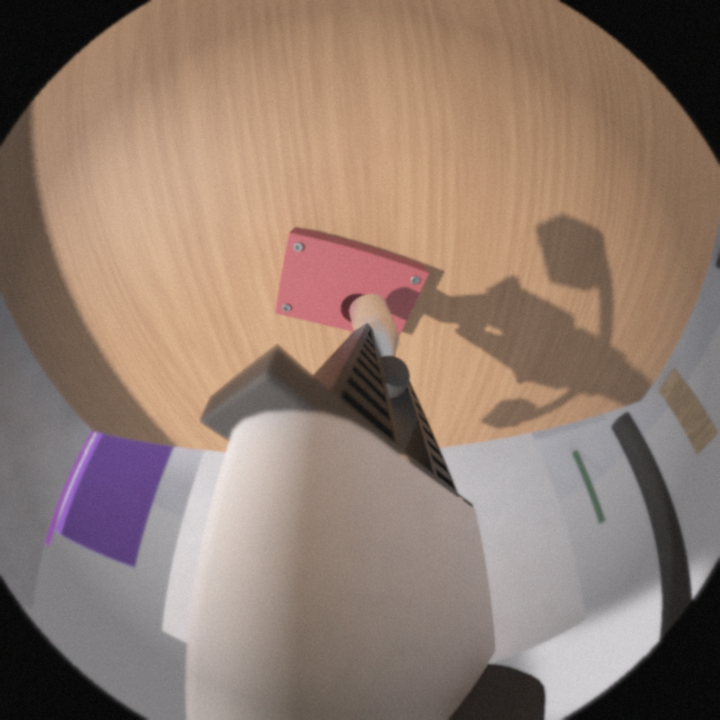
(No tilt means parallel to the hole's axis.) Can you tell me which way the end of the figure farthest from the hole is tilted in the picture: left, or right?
Right

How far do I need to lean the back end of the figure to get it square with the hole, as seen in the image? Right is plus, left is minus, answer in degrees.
-9°

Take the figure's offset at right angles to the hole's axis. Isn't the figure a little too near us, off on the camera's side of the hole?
Yes

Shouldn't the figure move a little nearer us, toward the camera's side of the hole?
No

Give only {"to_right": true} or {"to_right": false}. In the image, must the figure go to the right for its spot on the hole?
{"to_right": false}

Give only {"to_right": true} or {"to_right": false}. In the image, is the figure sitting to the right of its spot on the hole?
{"to_right": true}

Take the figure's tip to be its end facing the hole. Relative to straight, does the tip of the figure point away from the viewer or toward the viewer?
toward

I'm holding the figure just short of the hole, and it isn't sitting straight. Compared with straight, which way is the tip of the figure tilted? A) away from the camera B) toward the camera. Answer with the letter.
B

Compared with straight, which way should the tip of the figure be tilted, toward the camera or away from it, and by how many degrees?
Away from the camera, 15°
